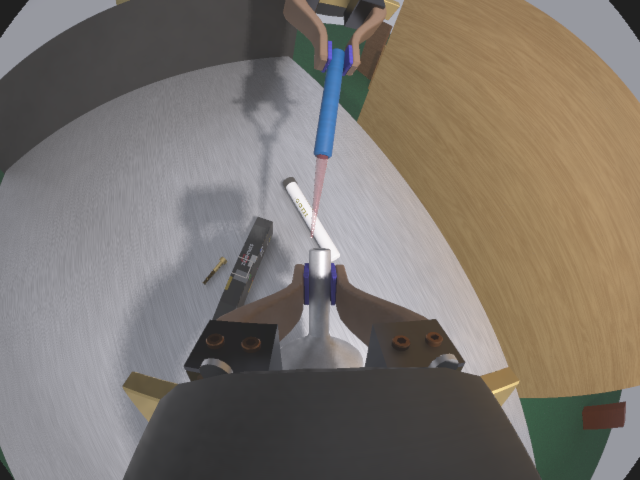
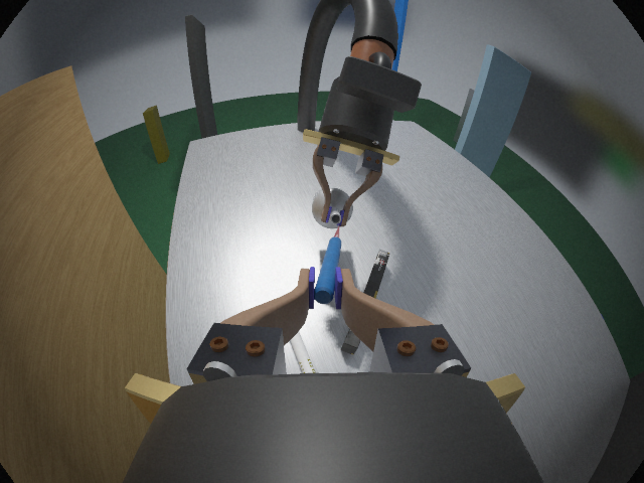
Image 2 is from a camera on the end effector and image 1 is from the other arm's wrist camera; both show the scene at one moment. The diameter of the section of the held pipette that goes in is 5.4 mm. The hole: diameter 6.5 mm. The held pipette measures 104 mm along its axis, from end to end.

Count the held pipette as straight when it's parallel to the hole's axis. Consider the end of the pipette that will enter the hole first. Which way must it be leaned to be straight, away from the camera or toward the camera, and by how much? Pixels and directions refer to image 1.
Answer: Away from the camera, 4°
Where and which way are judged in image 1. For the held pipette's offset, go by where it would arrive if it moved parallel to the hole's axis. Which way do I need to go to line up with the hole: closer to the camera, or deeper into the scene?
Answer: Closer to the camera.
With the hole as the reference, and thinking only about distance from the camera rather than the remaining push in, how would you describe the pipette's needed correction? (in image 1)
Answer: Closer to the camera
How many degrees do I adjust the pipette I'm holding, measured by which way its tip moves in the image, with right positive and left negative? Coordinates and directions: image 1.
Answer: 7°
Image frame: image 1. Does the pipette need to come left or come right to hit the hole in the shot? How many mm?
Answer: Right, 3.7 mm
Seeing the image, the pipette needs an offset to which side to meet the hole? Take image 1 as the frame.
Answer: The right
